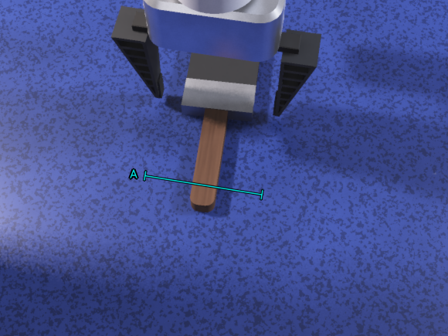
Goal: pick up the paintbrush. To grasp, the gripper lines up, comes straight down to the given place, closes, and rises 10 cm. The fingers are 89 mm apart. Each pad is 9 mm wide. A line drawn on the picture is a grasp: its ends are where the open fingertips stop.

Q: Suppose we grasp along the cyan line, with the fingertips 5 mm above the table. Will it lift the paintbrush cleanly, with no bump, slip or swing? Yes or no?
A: Yes
